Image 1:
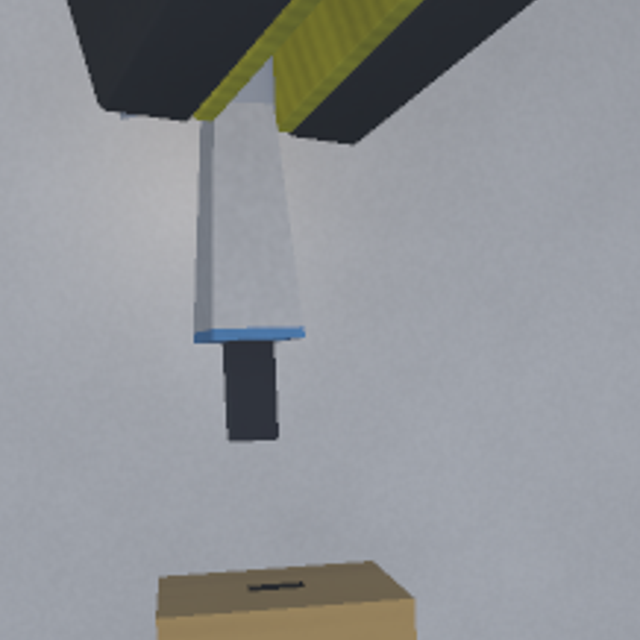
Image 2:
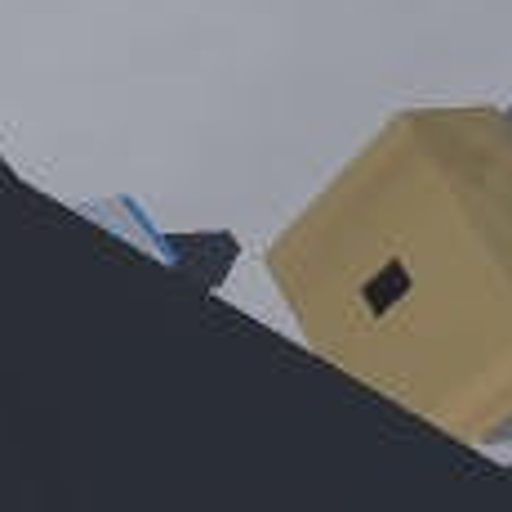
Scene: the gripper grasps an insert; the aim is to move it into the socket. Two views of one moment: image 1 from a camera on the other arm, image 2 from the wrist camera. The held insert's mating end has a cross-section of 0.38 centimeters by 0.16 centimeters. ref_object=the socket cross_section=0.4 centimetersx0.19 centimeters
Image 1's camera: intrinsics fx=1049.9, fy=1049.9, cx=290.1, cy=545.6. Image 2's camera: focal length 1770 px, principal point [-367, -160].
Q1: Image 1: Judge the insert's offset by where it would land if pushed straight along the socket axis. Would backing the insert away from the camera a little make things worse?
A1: Yes
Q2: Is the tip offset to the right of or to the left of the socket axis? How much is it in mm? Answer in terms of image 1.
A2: 1.1 mm left
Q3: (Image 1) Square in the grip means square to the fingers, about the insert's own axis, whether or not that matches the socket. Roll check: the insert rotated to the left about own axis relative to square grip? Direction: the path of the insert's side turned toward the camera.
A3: yes
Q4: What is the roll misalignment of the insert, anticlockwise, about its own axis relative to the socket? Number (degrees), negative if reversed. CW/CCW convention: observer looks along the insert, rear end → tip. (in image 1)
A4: 14
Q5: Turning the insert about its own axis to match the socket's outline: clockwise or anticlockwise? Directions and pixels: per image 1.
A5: clockwise
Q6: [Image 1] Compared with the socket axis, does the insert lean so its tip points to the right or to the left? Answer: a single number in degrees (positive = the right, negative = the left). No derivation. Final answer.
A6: -1
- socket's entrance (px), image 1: [276, 586]
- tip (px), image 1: [253, 440]
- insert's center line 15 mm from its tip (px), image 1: [243, 245]
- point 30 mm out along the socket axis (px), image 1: [252, 185]
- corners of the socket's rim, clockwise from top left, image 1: [249, 586], [300, 582], [302, 586], [251, 590]
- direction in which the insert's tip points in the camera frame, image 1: [0.04, 0.99, 0.16]
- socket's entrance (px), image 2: [386, 287]
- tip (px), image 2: [224, 258]
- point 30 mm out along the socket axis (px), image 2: [17, 324]
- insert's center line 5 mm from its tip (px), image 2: [165, 263]
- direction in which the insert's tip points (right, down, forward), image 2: [0.92, 0.03, 0.38]
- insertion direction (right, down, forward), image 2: [0.93, 0.02, 0.38]
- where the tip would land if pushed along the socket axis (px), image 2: [352, 247]
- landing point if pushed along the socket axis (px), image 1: [261, 578]
